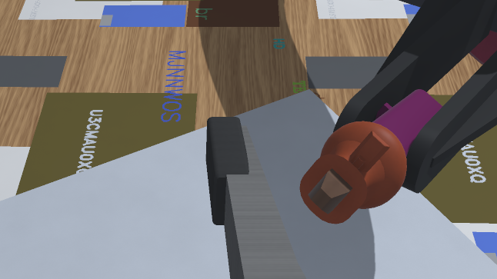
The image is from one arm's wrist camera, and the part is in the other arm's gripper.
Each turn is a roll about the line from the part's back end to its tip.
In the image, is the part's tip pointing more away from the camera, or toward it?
Toward
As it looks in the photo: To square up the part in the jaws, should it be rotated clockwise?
No
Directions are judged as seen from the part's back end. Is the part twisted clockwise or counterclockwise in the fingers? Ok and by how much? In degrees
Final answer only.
Counterclockwise, 22°
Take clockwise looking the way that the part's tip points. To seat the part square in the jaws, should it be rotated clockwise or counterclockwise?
Clockwise
